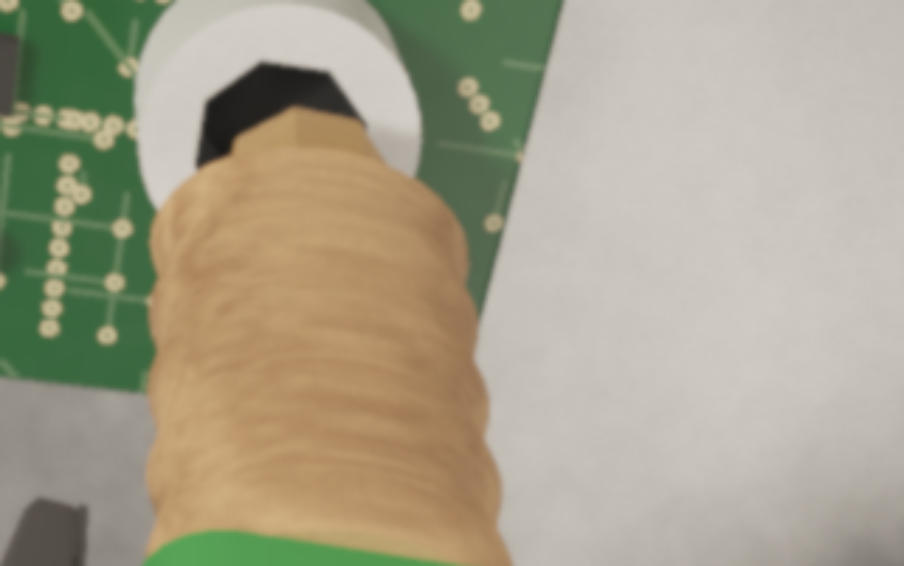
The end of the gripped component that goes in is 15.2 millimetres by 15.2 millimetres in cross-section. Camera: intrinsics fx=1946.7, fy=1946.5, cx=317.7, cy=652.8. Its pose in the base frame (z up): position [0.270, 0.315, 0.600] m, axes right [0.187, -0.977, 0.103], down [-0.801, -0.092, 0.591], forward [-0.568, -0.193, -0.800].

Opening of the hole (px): [280, 145]
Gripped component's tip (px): [306, 177]
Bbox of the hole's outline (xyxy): [200, 66, 360, 220]
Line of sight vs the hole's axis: 22 degrees
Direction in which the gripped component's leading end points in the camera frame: [-0.04, -0.75, 0.65]
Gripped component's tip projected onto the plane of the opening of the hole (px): [297, 140]
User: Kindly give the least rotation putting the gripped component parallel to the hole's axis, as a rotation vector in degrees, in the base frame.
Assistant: [1, 13, 0]
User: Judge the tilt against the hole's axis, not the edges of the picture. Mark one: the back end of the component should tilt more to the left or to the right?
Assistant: right
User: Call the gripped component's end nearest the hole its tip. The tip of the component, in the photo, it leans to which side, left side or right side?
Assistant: right
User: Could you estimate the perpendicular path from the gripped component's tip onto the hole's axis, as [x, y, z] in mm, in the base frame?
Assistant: [-0.7, 1.5, 0.0]
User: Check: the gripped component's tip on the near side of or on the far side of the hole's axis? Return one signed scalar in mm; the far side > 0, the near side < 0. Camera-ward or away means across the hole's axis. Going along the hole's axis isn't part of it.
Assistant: -0.1
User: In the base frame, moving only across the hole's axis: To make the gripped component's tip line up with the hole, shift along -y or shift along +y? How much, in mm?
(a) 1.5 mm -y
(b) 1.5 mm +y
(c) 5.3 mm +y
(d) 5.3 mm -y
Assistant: b
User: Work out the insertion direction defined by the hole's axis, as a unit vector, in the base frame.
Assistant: [0.00, 0.00, -1.00]
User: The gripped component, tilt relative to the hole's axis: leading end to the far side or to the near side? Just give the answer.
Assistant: Near side
